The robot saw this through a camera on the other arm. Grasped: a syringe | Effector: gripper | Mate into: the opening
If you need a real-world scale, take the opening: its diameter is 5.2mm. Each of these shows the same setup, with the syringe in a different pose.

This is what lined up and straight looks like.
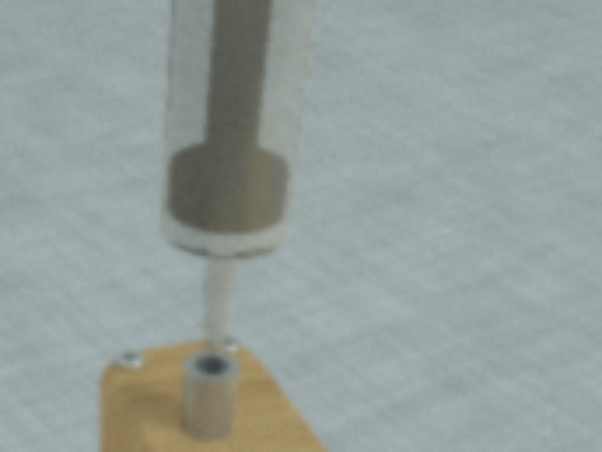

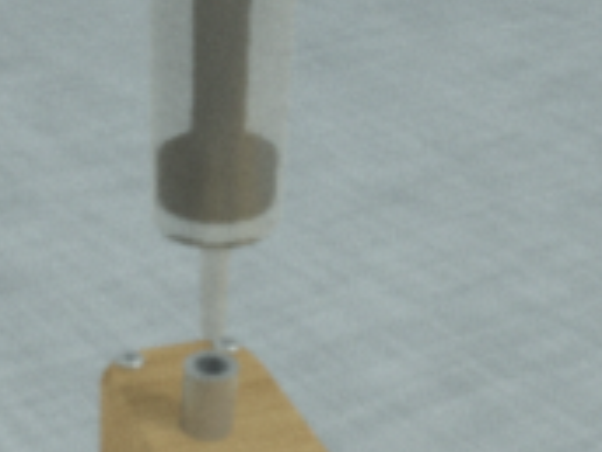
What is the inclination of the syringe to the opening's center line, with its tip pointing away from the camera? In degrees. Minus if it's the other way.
2.3
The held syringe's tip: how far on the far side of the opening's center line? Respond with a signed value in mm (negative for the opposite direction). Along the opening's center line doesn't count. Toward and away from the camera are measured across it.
1

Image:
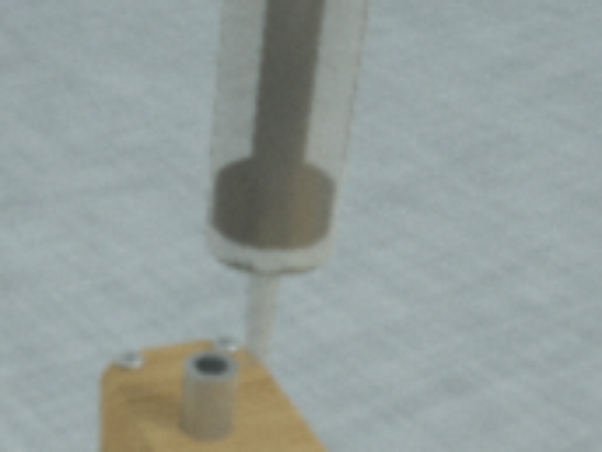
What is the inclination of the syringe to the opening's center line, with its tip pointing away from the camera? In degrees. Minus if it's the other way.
0.0
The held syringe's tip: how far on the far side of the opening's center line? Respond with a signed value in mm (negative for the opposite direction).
-1

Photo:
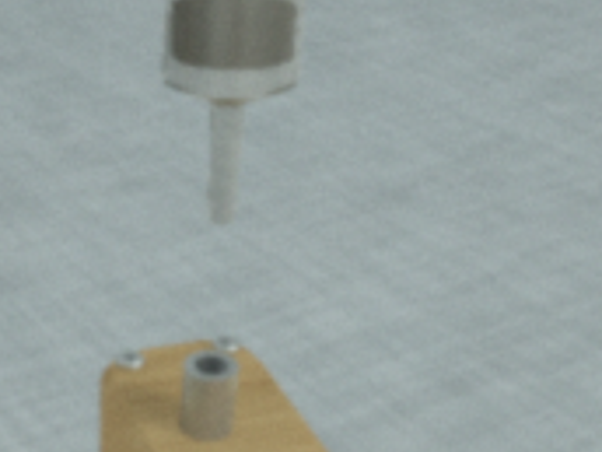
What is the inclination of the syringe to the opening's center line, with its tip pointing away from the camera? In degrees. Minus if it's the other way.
-5.7
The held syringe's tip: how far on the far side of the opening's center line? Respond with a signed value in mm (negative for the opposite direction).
2

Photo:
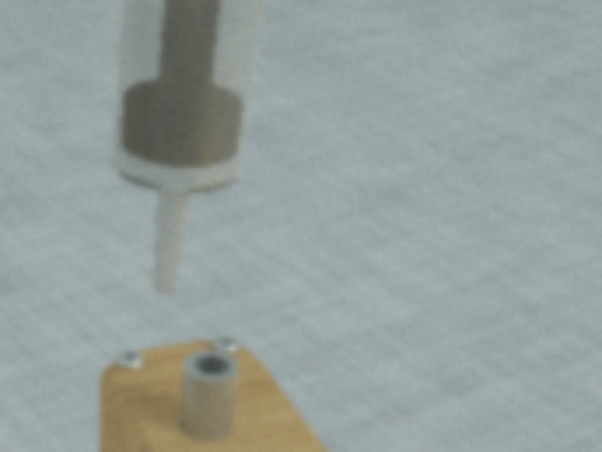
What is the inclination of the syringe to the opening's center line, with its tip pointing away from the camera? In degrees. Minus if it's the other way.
-0.8
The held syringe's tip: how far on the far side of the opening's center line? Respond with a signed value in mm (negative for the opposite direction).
3

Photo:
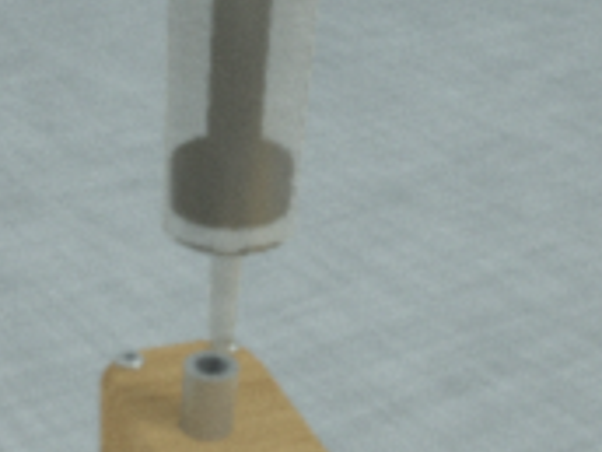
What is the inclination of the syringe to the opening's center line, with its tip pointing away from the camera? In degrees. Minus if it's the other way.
0.3
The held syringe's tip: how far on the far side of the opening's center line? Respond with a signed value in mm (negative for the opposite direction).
-4

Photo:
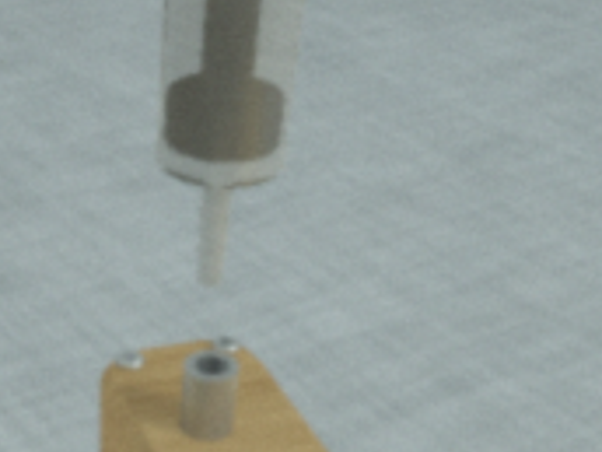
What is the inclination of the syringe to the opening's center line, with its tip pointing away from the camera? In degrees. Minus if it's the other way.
1.2
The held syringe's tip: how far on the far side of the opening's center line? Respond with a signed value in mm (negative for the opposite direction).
7

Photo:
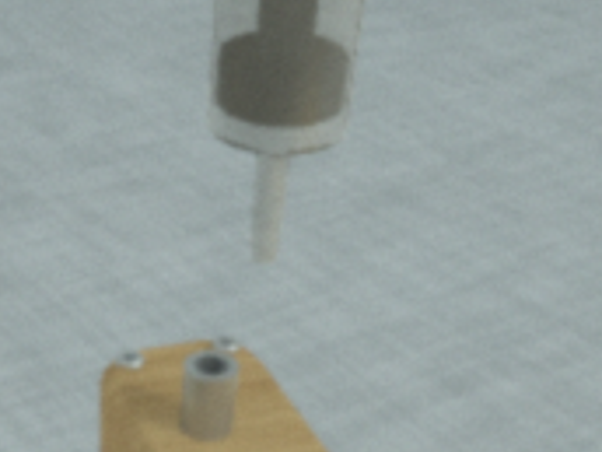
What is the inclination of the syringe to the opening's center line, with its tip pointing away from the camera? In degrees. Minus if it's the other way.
1.5
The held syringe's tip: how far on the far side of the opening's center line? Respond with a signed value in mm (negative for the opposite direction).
-3
